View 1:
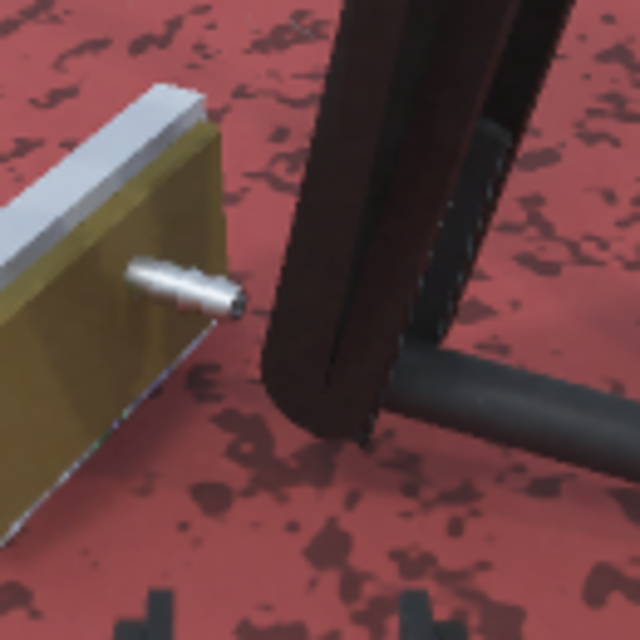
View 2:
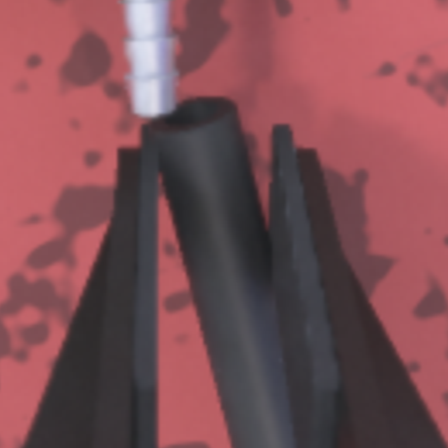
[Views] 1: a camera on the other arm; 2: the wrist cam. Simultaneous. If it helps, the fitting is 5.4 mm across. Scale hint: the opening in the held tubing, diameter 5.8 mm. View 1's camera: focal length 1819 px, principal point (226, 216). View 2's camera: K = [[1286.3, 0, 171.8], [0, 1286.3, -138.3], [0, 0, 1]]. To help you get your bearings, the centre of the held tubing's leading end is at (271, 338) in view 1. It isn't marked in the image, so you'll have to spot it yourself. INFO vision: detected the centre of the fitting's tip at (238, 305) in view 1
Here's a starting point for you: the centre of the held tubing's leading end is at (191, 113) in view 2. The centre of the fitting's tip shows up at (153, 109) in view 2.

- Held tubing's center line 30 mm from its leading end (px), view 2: (259, 379)
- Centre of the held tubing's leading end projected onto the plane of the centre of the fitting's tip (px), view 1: (256, 333)
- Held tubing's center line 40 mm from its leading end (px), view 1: (599, 431)
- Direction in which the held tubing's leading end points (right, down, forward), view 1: [-0.94, -0.25, 0.24]
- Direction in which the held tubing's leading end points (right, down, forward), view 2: [-0.24, -0.96, -0.16]
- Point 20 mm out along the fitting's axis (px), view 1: (391, 352)
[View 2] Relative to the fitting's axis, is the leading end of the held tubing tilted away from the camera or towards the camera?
Towards
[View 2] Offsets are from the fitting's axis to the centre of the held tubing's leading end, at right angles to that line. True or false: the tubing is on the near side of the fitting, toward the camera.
False
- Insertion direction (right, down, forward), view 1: [-0.86, -0.24, 0.45]
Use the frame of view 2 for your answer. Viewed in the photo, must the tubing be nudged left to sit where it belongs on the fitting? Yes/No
Yes
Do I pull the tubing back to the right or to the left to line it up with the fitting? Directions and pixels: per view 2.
left
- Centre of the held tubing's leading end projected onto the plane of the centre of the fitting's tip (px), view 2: (190, 92)
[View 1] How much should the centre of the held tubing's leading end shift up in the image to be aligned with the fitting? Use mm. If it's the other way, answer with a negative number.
+2.6
